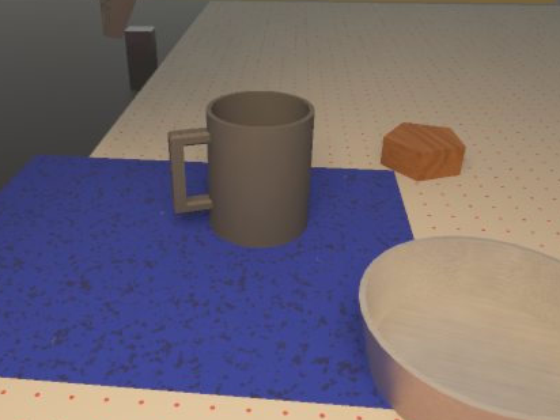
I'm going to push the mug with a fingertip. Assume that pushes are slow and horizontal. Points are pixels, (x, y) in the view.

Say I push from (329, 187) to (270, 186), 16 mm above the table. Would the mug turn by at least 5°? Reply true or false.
true
